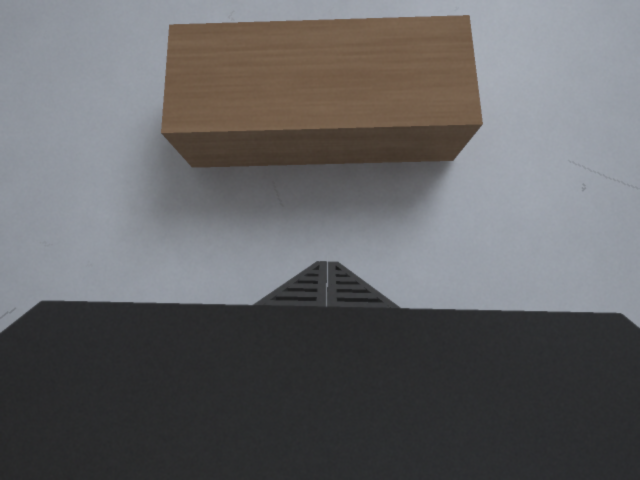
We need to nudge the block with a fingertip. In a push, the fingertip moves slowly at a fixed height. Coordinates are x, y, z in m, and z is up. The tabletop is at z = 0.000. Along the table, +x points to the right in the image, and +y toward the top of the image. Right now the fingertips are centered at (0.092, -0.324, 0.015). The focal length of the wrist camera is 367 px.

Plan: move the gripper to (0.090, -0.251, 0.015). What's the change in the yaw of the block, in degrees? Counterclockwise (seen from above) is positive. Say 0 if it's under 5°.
0

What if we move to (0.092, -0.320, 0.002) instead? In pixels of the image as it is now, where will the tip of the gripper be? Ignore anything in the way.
(326, 273)
